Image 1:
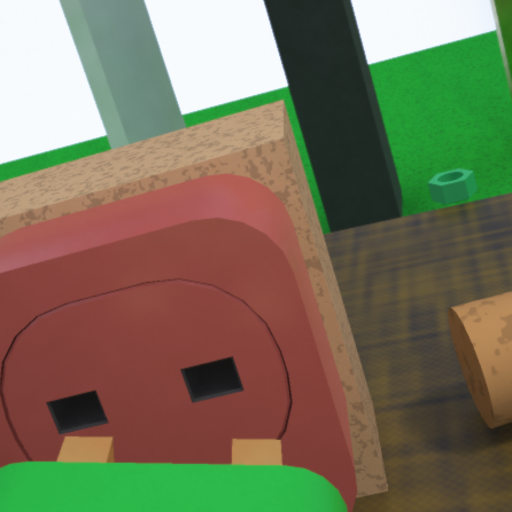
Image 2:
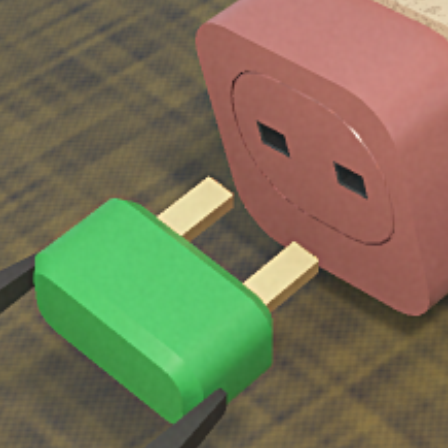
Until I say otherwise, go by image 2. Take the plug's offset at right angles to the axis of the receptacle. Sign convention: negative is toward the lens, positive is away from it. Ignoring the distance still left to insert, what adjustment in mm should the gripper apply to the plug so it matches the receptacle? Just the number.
6.0
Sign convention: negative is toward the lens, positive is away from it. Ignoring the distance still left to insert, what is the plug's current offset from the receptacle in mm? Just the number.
-6.0
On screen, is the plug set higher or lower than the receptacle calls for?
lower
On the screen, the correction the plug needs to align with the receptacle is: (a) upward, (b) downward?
(a) upward
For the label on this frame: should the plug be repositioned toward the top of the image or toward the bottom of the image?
Top
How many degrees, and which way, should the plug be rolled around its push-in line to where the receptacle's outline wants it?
17° counterclockwise.
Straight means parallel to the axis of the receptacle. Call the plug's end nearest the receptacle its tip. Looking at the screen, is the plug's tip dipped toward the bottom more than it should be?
No
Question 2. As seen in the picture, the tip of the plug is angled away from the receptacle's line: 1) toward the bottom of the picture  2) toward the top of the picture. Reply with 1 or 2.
2
